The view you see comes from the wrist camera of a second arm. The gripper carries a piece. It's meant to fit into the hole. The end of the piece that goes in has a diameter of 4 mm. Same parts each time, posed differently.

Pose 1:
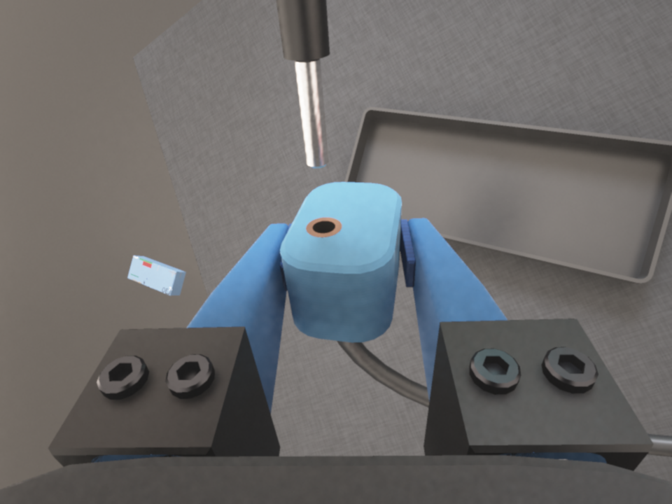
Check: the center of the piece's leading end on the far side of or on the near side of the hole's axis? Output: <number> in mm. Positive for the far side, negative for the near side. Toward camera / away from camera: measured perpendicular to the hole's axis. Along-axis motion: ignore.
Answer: 0.0
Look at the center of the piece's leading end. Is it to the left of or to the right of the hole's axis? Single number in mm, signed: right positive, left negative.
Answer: 0.0
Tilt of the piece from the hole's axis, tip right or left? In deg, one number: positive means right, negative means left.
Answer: 0.0
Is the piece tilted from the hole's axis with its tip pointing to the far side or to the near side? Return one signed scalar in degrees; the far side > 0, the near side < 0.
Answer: 0.0

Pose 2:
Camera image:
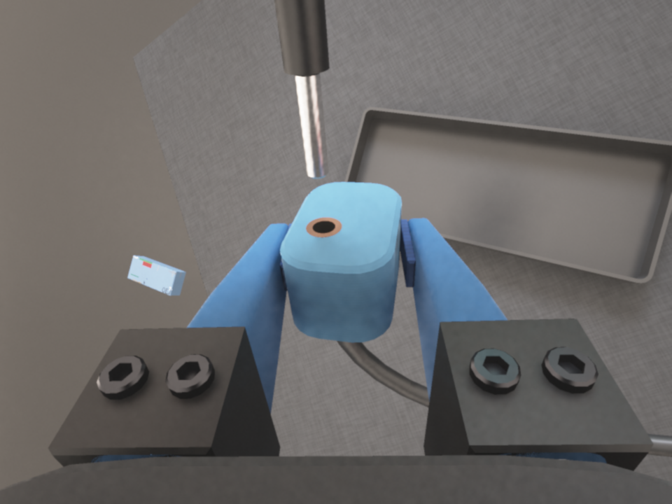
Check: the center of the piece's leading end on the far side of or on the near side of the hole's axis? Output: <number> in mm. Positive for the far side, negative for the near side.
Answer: -0.2
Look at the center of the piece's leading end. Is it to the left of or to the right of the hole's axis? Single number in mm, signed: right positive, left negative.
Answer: -0.1
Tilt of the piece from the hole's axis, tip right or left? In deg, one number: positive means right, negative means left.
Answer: +0.2
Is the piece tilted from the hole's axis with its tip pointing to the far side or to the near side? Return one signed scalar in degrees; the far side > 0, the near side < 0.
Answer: -0.2

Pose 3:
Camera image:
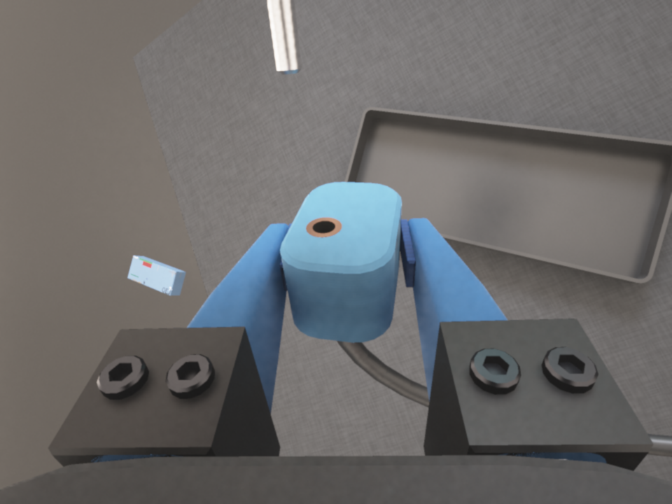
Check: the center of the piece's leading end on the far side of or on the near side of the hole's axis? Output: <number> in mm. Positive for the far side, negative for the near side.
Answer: +1.1
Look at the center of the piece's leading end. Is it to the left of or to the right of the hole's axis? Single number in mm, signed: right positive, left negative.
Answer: -3.0
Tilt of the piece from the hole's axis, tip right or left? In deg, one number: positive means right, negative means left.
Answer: +0.1
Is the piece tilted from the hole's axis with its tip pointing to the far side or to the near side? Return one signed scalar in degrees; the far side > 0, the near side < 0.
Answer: -8.7

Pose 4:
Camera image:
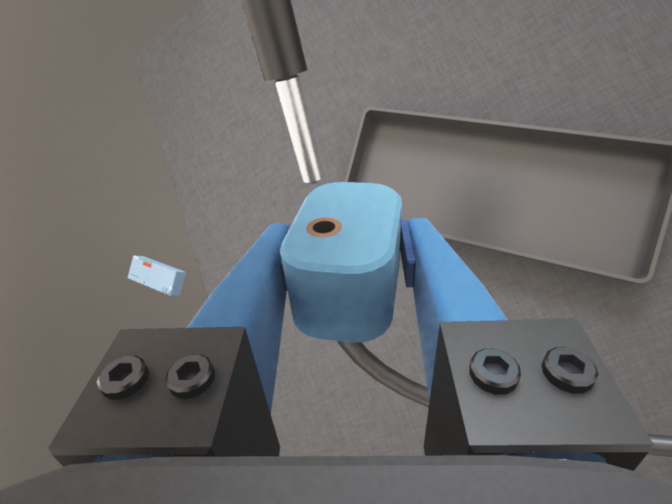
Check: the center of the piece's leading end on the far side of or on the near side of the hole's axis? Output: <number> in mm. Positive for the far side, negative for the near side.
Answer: -1.3
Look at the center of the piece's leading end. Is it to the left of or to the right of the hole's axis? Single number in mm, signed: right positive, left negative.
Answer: -0.9
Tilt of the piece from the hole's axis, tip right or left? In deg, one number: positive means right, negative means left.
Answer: +8.5
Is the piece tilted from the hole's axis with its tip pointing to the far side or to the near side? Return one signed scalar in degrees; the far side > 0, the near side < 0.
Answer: -7.4

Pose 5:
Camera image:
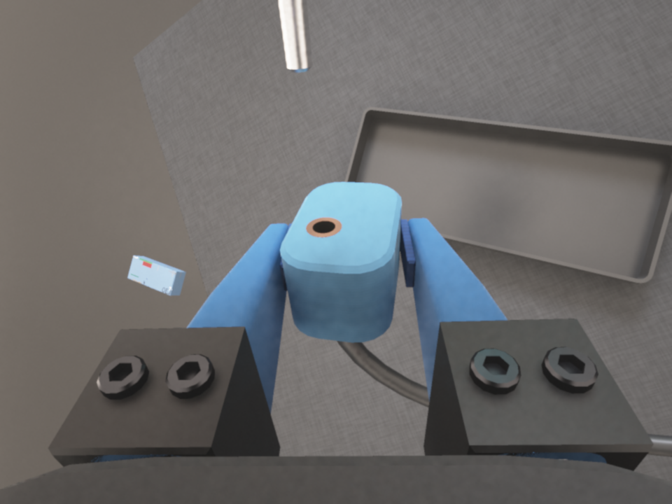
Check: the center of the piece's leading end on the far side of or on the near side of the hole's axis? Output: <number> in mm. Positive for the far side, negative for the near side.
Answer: -1.1
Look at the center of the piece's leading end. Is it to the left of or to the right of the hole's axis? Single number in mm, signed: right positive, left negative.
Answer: -1.3
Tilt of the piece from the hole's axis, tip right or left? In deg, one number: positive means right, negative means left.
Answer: 0.0
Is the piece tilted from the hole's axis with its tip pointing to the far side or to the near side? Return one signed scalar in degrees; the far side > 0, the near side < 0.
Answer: 0.0

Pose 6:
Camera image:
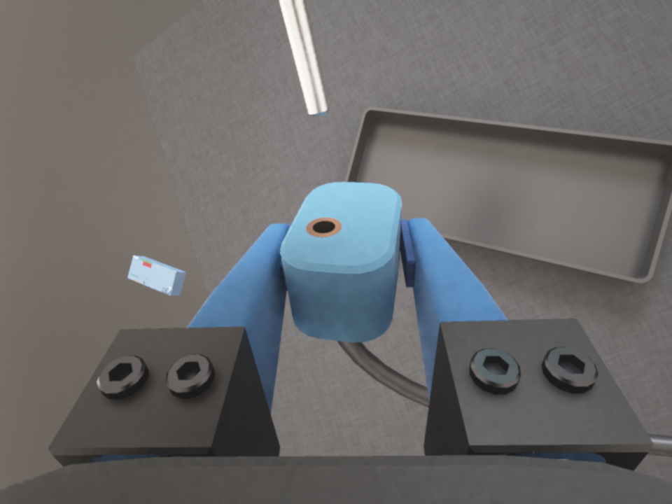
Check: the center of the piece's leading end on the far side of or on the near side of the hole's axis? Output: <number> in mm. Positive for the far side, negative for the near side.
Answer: +1.8
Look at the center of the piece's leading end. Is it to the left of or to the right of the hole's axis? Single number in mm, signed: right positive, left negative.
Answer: +1.3
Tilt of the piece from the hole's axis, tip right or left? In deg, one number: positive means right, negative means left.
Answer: +8.9
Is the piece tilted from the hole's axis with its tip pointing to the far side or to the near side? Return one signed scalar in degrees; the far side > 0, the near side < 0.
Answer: -6.8

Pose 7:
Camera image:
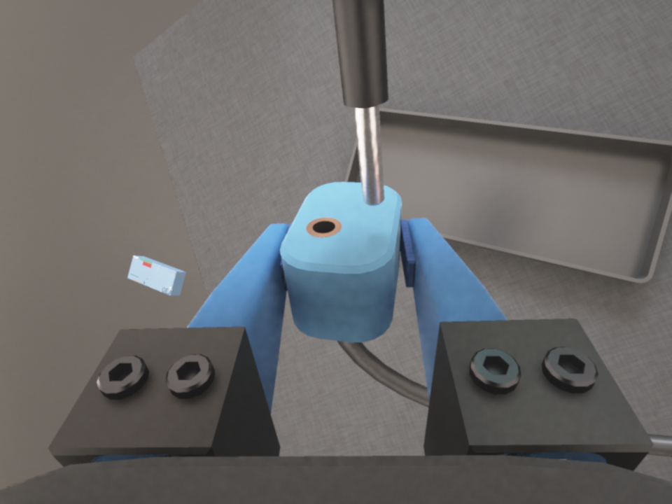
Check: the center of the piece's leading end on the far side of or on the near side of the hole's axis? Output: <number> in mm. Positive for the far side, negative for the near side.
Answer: -2.9
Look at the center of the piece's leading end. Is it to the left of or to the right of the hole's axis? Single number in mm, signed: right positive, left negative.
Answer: +9.8
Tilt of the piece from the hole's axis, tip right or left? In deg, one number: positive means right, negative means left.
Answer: +3.3
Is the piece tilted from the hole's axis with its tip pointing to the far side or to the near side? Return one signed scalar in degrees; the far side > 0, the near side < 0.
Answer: -2.1

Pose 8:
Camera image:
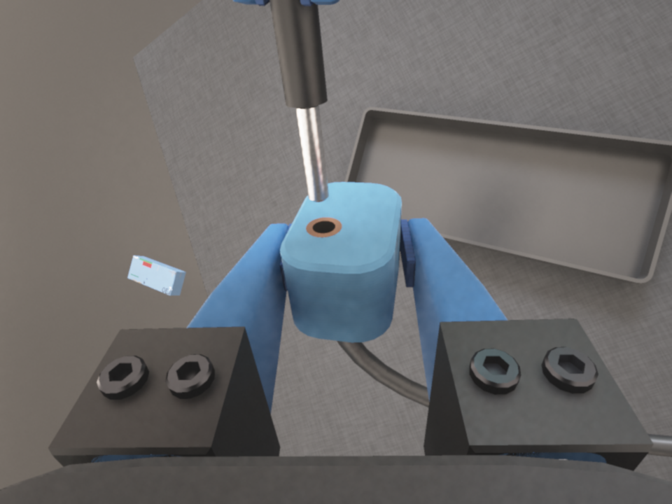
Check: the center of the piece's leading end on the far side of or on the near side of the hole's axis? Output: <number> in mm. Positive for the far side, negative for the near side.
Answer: +1.2
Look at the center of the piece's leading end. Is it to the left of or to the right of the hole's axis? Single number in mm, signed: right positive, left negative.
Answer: -0.4
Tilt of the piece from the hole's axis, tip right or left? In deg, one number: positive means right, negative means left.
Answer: +1.3
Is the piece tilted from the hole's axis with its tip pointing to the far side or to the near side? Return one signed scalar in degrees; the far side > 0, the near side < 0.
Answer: -3.9
